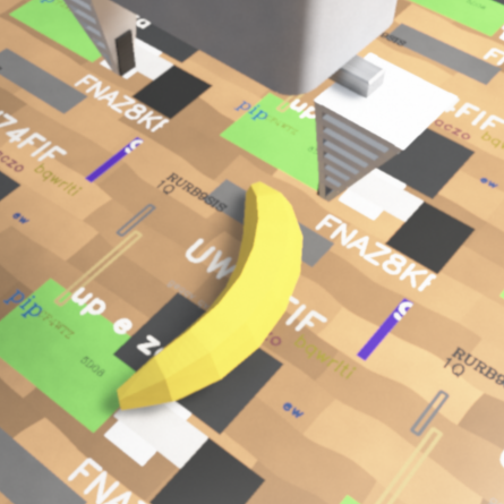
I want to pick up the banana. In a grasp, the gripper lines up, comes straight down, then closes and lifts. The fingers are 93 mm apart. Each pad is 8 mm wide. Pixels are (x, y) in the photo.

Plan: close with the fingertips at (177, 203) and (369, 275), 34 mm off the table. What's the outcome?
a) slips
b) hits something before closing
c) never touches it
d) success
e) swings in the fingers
c
